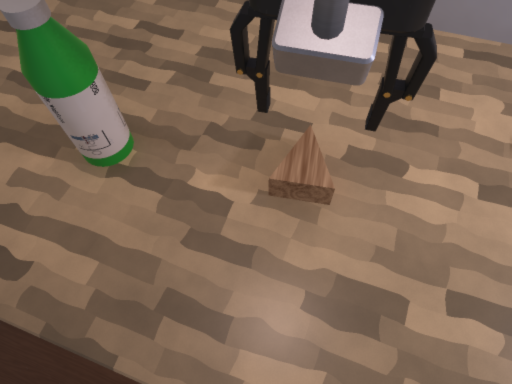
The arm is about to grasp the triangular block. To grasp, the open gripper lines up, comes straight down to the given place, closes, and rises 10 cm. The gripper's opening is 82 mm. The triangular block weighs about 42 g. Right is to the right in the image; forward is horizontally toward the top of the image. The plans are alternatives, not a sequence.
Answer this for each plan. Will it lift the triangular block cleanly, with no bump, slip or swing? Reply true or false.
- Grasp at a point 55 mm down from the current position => true
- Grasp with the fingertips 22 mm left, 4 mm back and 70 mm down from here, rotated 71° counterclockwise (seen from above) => false
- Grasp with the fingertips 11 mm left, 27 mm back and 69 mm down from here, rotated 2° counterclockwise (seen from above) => true
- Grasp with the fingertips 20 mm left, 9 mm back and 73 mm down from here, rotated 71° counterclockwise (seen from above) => false
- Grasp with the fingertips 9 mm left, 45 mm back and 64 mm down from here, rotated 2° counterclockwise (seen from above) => false
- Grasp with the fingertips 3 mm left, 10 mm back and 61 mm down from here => true
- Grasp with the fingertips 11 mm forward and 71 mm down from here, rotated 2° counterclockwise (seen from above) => true
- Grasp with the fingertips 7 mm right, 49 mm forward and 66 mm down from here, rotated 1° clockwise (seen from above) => false
